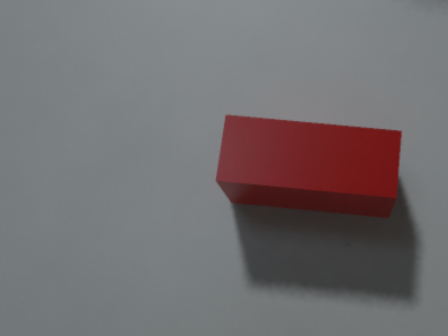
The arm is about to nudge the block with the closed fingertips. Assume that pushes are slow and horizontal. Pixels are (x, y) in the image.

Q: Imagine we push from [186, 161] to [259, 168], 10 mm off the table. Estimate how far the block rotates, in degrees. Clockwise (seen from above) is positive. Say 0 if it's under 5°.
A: 0

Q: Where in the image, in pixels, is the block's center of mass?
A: [311, 168]

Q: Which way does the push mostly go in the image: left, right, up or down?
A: right
